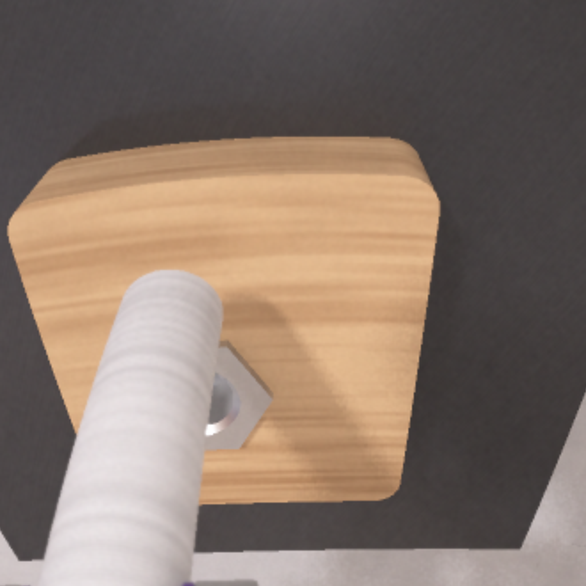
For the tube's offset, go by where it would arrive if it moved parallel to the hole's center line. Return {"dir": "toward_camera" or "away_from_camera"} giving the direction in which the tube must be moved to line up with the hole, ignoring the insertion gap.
{"dir": "away_from_camera"}
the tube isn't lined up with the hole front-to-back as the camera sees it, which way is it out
forward, toward the camera
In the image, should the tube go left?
No
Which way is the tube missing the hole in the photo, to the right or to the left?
It's missing it to the left.
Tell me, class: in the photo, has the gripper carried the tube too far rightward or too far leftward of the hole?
It has carried it too far leftward.
